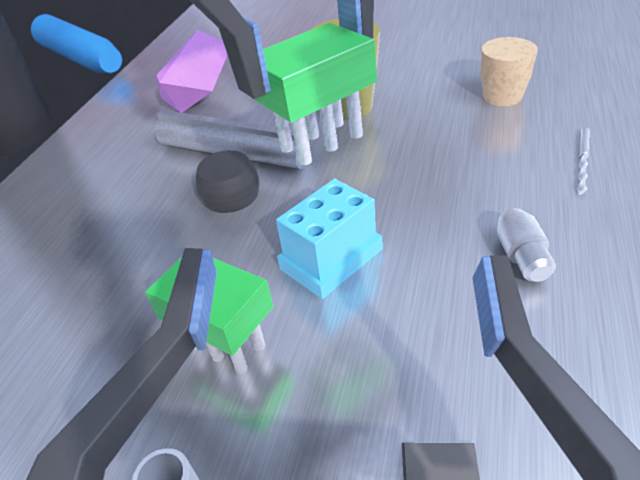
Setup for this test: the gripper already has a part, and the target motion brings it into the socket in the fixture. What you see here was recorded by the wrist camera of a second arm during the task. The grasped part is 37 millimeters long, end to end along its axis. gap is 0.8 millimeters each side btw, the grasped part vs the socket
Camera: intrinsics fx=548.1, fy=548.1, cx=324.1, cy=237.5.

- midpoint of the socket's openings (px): (325, 208)
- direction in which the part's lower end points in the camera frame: [0.12, 0.74, 0.66]

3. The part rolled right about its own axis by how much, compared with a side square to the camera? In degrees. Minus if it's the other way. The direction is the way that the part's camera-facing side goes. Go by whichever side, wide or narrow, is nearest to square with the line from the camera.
32

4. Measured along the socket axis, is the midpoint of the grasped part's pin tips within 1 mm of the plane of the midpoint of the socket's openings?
no

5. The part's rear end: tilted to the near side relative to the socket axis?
no

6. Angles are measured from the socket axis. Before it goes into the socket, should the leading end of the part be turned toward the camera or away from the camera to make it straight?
away
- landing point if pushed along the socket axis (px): (329, 210)

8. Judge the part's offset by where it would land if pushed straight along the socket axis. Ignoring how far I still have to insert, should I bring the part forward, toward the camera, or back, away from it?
I should bring it back.

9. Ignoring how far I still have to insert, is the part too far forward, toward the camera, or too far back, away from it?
It's too far forward.

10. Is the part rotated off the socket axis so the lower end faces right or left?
right

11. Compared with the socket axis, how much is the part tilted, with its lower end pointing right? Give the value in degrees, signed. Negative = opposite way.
2

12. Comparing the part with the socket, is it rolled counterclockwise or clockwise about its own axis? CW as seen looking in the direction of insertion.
clockwise

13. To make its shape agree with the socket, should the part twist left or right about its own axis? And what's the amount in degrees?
9° right

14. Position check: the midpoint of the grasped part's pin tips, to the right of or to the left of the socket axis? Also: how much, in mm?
1.8 mm right
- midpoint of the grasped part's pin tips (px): (322, 142)
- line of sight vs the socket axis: 50°
